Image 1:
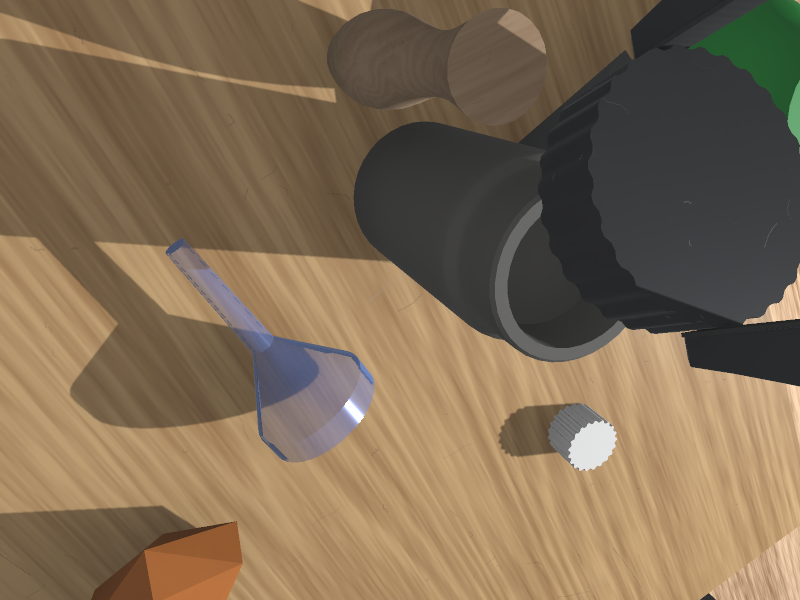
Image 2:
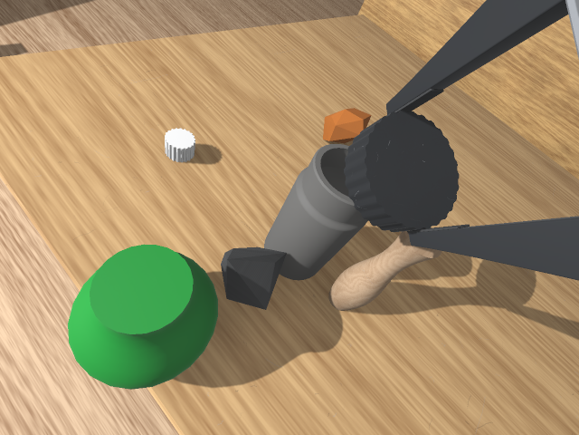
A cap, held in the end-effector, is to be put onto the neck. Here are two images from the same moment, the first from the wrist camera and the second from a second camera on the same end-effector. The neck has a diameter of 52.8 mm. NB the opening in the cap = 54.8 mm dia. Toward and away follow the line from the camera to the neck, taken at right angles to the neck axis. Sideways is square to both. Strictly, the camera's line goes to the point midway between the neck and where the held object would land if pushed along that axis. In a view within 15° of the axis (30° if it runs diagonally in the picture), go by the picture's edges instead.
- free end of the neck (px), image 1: [578, 274]
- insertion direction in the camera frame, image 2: [-0.31, 0.54, 0.78]
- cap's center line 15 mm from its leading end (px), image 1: [699, 186]
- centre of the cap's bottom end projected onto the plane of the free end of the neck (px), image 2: [367, 203]
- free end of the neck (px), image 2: [351, 172]
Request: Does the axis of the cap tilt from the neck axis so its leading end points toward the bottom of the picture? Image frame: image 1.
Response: yes
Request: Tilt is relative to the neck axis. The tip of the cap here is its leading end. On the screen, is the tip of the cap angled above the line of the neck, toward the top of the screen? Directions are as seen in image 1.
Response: No
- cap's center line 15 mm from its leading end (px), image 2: [411, 170]
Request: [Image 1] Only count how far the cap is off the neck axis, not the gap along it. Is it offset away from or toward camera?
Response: Toward
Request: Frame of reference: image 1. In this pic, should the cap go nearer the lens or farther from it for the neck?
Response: Farther
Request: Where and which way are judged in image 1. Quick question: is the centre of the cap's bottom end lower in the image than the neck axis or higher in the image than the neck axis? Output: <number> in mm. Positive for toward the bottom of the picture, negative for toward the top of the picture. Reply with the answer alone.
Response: -22.4
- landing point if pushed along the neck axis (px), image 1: [587, 185]
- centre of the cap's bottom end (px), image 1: [649, 204]
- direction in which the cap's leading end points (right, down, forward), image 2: [-0.37, 0.12, 0.92]
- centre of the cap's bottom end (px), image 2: [390, 177]
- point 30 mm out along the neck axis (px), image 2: [376, 137]
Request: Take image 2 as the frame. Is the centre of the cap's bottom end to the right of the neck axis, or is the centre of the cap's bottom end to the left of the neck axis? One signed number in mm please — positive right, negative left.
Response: 19.8
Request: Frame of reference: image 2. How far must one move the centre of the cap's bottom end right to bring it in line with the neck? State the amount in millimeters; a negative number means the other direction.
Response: -19.8
